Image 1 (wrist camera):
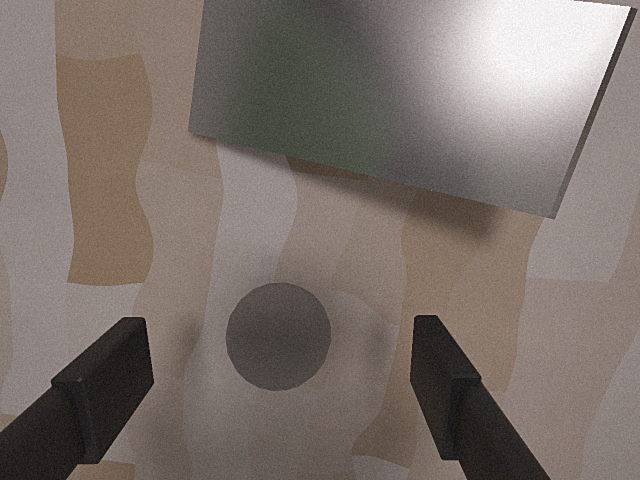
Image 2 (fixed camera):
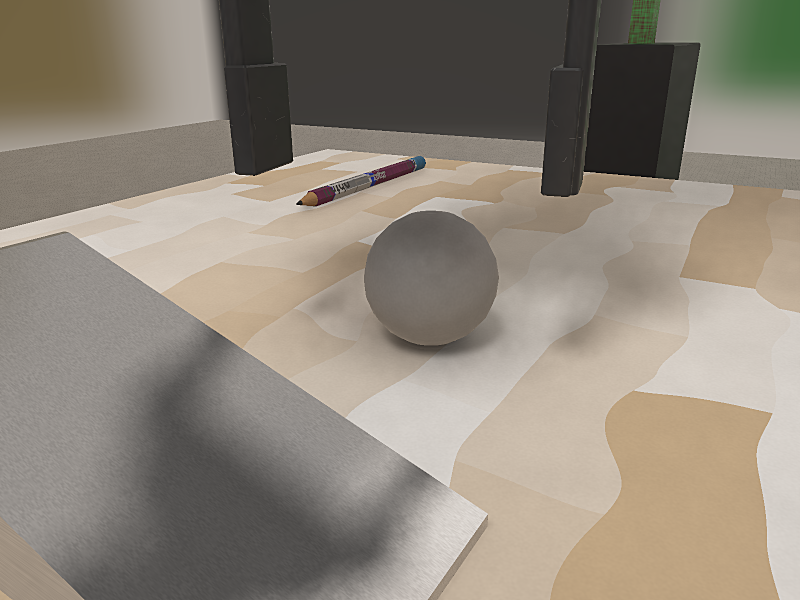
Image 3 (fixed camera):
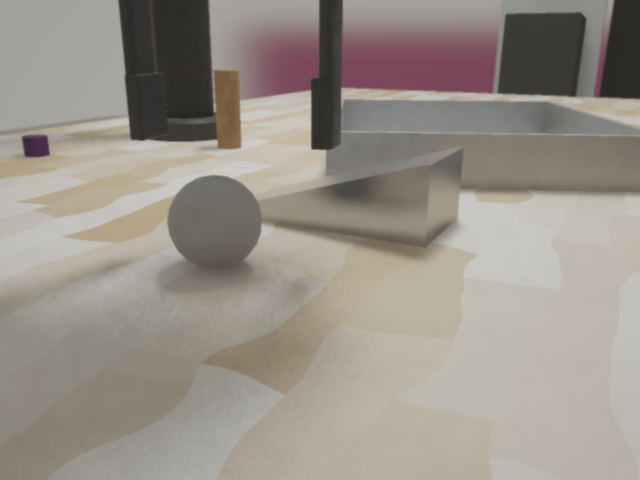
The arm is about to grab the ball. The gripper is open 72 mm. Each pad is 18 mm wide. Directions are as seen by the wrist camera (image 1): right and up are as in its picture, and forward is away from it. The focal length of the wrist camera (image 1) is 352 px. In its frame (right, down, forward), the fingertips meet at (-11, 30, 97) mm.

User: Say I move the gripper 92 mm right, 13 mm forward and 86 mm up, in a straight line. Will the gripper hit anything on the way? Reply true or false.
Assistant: true
